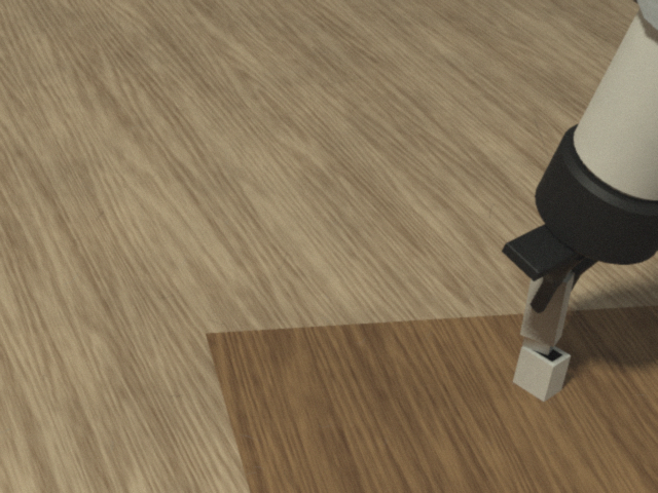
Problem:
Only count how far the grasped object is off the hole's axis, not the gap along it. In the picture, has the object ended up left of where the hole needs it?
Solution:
Yes
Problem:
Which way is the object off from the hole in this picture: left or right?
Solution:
left
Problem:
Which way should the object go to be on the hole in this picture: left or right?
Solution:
right
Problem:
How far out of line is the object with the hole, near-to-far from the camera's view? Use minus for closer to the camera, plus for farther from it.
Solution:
+1.8 mm
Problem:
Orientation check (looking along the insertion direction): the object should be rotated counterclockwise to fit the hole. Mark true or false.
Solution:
False
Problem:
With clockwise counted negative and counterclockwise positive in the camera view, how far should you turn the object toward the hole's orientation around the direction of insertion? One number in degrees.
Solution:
-15°
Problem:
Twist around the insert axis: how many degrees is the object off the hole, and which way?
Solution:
15°, counterclockwise
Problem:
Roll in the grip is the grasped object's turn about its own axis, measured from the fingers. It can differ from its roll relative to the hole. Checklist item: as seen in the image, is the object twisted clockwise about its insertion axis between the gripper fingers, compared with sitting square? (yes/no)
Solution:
No
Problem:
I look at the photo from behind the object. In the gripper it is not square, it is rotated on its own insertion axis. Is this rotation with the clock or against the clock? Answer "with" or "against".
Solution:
against
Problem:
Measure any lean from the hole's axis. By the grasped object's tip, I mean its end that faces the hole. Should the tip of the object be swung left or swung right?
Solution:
It should be swung left.
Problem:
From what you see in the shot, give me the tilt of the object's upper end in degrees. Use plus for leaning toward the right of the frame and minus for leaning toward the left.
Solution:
-2°
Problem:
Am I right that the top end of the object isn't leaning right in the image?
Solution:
Yes
